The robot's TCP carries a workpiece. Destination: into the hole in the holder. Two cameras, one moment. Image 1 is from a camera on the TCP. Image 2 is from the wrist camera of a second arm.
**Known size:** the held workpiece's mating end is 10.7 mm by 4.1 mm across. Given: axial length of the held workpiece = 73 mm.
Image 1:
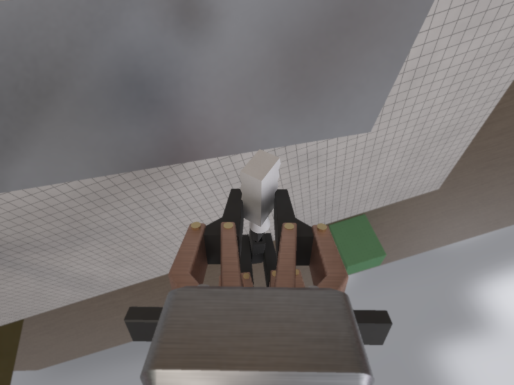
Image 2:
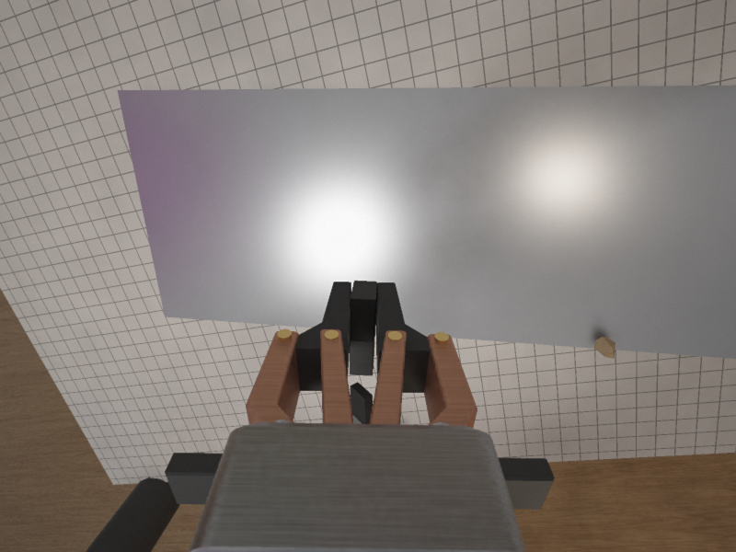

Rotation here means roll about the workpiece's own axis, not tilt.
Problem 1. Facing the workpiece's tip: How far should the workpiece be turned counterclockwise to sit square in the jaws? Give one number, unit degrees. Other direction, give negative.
-31
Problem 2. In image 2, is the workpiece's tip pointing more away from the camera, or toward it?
Toward
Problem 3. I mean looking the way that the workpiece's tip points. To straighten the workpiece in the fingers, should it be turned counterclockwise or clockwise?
Counterclockwise
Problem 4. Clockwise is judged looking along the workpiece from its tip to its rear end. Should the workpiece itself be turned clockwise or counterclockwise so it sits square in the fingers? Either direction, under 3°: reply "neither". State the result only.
Clockwise
